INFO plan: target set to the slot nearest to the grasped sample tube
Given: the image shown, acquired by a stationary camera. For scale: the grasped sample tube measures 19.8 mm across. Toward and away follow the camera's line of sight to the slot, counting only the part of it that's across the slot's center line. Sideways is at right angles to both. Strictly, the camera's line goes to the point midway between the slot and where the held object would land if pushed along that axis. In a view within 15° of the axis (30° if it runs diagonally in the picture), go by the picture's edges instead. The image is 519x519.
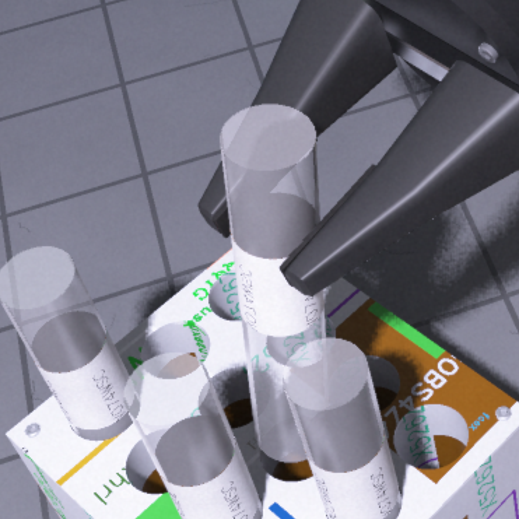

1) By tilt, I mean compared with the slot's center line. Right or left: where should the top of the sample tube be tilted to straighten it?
left
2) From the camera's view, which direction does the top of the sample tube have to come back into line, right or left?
Left
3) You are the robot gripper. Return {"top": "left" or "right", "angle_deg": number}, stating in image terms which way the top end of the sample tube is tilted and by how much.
{"top": "right", "angle_deg": 8}
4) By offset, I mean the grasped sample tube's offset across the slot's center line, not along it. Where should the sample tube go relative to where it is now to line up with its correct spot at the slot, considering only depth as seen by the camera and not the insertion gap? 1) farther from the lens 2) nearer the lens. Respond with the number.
1
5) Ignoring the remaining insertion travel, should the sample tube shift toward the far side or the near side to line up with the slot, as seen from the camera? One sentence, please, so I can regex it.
It should shift toward the far side.
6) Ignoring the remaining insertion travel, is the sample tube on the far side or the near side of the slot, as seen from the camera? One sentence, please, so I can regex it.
It is on the near side.
